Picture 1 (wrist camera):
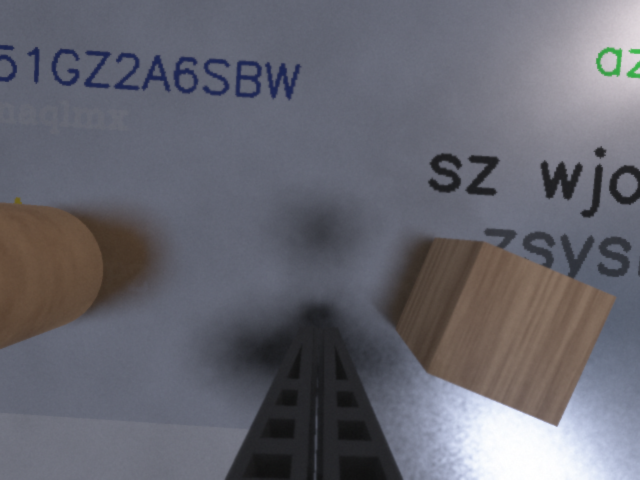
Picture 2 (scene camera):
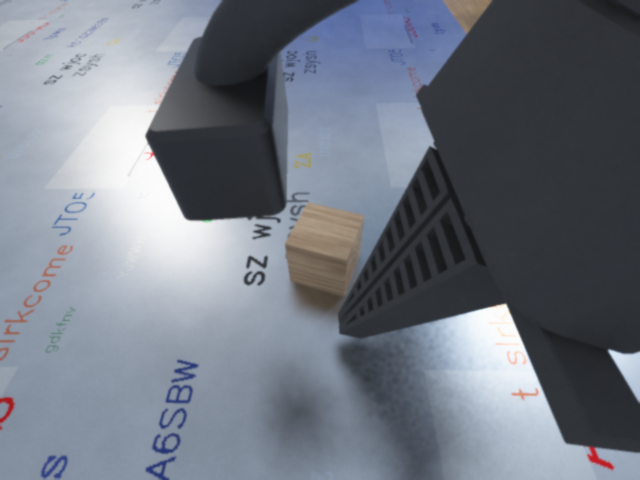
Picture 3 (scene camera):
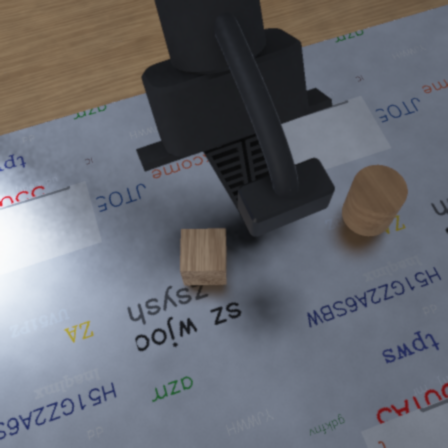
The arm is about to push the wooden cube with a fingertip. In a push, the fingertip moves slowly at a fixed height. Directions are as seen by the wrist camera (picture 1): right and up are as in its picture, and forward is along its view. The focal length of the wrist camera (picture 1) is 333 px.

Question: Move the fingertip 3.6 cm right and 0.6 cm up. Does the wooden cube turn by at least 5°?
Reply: Yes.

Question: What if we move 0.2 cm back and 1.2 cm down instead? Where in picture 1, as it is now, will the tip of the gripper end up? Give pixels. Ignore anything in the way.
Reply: [319, 385]
